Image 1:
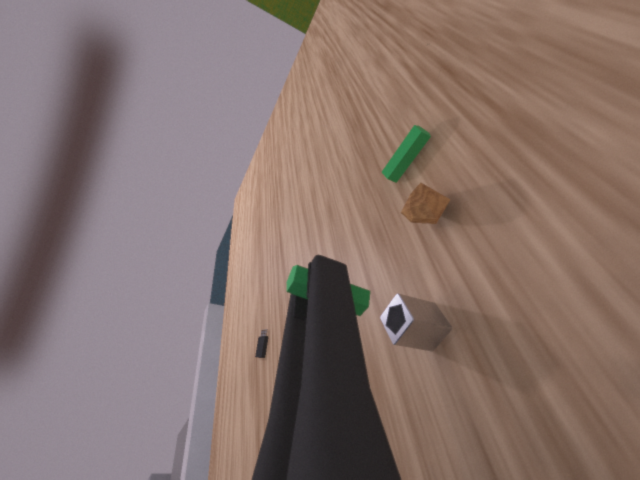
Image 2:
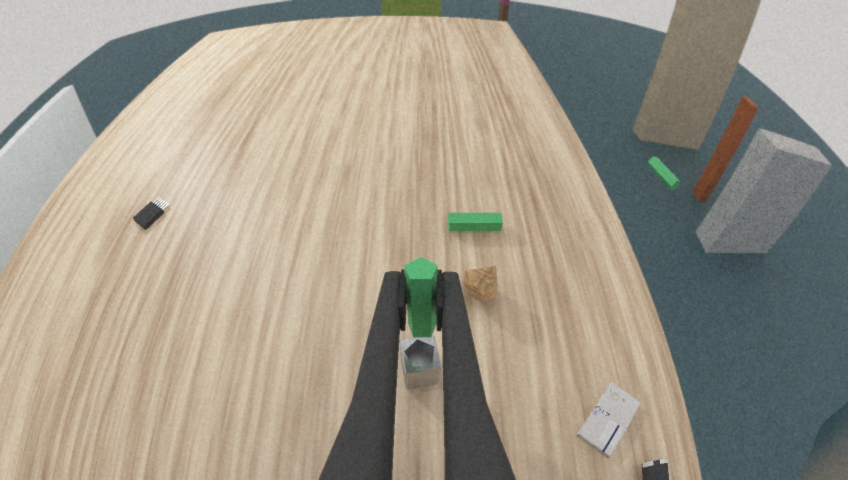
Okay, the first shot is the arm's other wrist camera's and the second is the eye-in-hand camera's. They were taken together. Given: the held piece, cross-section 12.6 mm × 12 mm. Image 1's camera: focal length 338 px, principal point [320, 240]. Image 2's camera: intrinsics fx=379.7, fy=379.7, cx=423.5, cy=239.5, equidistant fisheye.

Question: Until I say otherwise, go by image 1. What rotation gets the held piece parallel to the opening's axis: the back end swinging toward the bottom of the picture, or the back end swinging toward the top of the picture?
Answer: down
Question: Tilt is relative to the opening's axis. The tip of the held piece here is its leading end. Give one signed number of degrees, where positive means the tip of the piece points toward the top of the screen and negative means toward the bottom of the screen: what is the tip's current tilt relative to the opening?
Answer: -6
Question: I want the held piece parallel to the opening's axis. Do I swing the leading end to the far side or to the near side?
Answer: far side
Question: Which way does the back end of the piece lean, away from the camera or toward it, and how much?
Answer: Away from the camera, 8 degrees.
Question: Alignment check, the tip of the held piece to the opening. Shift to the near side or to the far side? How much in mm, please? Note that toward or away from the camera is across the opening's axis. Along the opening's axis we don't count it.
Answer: near side, 2.9 mm
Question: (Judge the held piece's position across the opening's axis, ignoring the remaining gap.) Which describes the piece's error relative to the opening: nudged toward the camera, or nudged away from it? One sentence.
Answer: It's nudged away from the camera.
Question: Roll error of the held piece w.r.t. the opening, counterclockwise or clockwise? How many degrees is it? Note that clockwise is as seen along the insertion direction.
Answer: clockwise, 12°
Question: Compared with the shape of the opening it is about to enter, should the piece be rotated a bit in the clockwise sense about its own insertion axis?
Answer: No
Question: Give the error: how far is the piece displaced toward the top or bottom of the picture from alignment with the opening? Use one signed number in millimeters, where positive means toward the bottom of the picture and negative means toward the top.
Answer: -4.1 mm
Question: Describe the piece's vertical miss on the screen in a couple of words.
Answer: Too far up
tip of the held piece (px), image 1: [363, 302]
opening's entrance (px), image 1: [395, 318]
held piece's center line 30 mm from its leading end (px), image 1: [303, 281]
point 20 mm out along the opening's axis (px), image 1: [360, 310]
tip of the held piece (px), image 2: [422, 327]
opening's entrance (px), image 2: [420, 353]
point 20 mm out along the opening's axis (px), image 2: [421, 334]
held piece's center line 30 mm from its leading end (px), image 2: [421, 280]
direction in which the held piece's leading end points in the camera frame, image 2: [0.01, 0.77, 0.63]
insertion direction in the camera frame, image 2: [-0.03, 0.66, 0.75]
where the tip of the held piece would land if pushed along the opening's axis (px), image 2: [421, 344]
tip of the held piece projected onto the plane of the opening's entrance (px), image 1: [393, 309]
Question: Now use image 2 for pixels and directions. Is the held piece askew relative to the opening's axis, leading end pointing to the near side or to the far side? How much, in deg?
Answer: near side, 10°
